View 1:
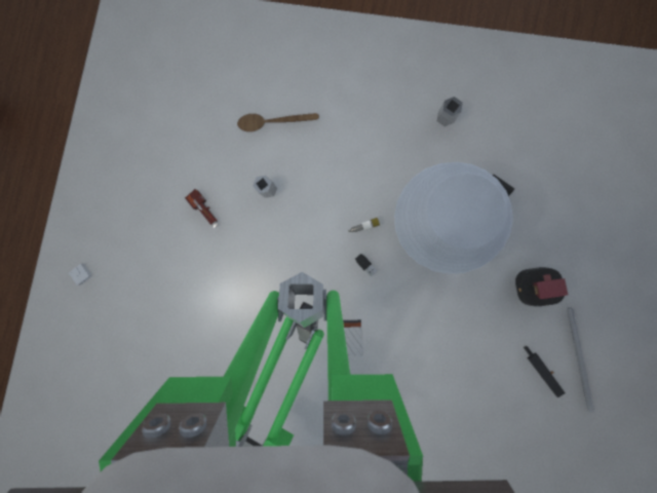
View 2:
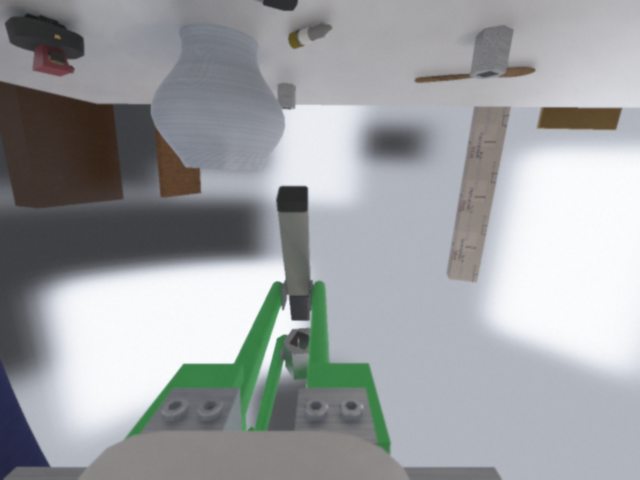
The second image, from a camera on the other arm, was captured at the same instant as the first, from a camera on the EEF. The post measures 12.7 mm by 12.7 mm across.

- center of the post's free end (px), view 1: [306, 312]
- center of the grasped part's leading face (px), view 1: [305, 305]
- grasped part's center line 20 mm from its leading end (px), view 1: [302, 299]
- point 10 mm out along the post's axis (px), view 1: [306, 308]
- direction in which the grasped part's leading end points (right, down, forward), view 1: [0.00, 0.34, 0.94]
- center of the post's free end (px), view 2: [300, 314]
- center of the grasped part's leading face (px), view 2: [301, 340]
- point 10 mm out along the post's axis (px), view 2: [301, 323]
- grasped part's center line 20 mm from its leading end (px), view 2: [301, 357]
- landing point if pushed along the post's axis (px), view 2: [299, 317]
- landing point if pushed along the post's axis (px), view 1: [306, 316]
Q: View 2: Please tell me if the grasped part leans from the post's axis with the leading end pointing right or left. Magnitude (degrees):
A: 1 deg right
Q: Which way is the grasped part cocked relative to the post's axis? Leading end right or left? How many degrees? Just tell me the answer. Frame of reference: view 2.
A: 1 deg right
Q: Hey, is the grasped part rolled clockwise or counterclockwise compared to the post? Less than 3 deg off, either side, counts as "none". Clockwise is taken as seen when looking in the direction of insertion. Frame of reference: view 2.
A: counterclockwise
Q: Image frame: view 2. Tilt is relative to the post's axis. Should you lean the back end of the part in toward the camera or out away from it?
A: away
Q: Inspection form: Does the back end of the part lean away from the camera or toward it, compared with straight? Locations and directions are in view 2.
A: The back end leans 7° toward the camera.
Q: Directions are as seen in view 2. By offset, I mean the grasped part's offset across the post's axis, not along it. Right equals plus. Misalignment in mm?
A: -1 mm
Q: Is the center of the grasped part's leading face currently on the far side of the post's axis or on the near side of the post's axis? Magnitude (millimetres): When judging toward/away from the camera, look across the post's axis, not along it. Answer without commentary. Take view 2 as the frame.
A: 2 mm to the near side
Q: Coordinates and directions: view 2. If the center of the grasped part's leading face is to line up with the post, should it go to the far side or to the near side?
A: far side
